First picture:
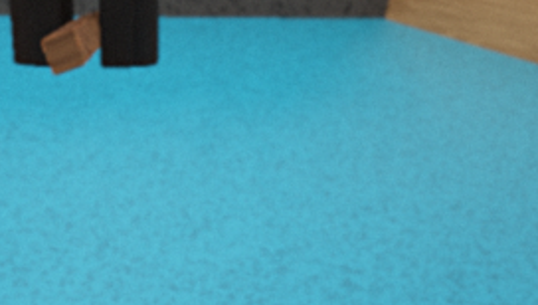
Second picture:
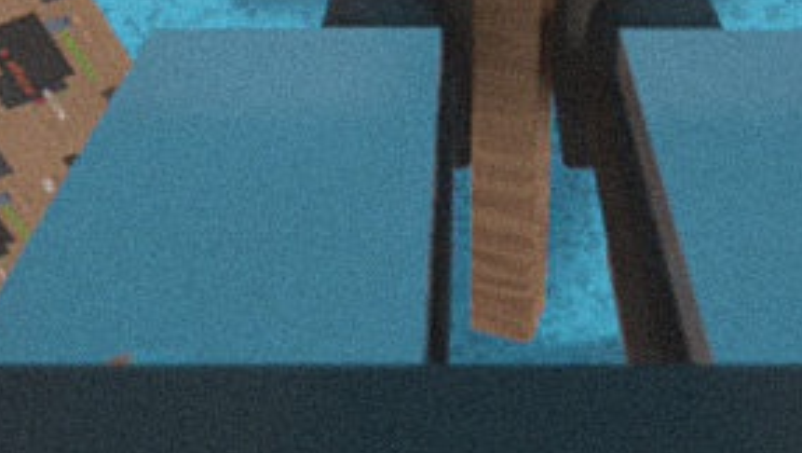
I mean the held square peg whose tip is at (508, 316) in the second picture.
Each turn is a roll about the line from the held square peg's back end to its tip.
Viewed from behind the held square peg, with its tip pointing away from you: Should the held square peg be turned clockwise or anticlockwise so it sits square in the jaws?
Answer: anticlockwise

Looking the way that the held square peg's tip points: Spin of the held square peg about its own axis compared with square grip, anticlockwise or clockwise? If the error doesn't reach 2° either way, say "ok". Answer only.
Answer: clockwise

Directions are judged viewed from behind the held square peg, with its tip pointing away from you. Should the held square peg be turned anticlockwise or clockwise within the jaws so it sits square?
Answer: anticlockwise

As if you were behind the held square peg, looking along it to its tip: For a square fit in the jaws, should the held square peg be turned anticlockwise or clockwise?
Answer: anticlockwise
